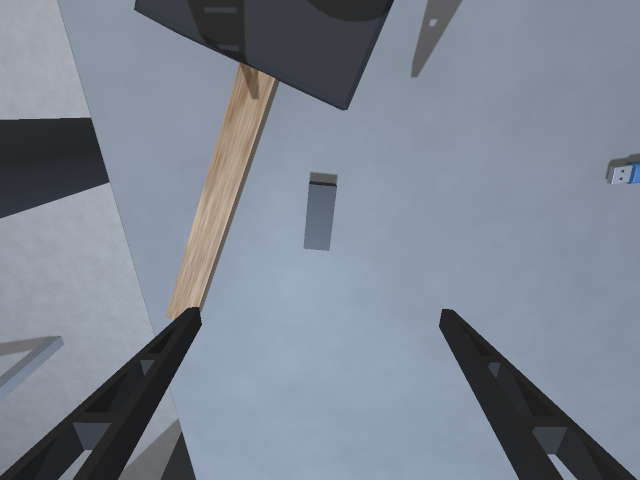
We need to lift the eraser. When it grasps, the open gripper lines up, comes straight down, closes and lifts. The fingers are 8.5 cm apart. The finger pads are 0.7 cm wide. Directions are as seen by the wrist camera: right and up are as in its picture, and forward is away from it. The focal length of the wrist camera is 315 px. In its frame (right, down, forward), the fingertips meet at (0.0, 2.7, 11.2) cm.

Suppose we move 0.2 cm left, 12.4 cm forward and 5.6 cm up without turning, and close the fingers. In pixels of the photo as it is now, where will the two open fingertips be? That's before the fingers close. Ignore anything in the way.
(261, 201) and (374, 202)

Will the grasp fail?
No

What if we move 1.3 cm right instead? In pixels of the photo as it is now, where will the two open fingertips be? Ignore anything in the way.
(237, 316) and (477, 317)

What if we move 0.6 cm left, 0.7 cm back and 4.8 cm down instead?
(175, 466) and (431, 469)

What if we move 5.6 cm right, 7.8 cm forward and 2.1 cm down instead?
(342, 319) and (483, 320)

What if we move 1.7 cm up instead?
(199, 268) and (439, 270)
